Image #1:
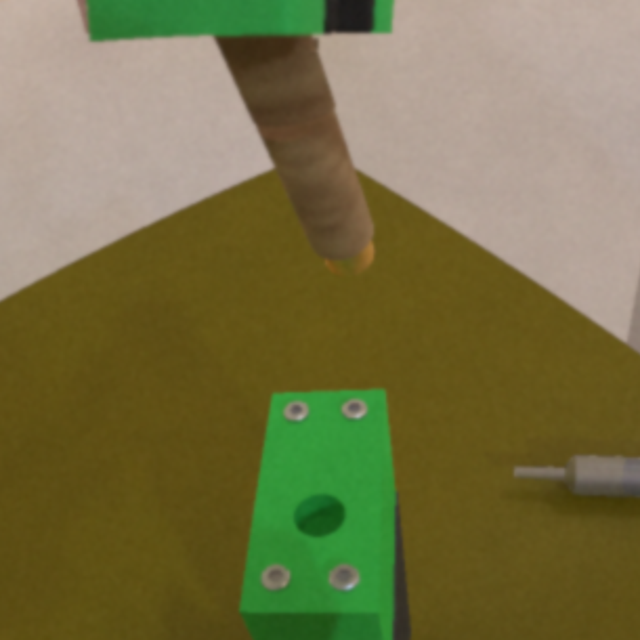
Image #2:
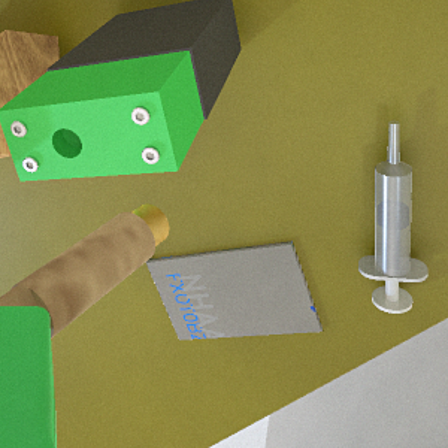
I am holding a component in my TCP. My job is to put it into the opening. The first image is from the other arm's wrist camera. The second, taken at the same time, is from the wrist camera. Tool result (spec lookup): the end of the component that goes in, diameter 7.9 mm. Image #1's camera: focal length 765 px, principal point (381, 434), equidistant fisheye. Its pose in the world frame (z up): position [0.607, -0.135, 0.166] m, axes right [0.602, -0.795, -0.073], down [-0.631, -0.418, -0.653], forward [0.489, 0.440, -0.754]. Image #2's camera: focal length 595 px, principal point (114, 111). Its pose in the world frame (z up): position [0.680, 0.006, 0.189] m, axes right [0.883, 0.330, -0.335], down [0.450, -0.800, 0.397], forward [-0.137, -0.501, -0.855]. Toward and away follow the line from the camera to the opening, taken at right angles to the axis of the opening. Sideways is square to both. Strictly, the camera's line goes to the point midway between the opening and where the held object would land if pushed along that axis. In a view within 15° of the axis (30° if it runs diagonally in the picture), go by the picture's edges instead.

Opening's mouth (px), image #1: (319, 515)
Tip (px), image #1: (350, 256)
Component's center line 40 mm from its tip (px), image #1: (276, 70)
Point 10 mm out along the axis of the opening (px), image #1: (310, 476)
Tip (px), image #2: (153, 221)
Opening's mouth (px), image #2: (66, 143)
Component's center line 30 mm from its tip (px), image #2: (42, 304)
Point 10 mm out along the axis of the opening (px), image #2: (49, 162)
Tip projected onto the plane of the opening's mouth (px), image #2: (186, 156)
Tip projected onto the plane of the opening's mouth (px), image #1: (365, 378)

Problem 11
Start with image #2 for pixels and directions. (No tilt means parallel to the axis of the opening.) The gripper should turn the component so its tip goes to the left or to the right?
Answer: So the tip goes to the left.

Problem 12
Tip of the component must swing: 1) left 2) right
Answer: 1

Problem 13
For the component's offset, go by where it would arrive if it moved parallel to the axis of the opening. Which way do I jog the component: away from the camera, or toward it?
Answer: away

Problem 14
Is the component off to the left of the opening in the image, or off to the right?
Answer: It's off to the right.

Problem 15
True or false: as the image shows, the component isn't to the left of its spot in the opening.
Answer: True

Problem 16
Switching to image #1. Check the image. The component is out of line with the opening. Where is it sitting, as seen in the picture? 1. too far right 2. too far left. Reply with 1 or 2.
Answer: 1

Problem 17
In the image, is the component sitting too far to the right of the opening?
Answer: Yes

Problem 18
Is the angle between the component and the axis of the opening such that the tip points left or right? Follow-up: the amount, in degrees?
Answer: Right, 9 degrees
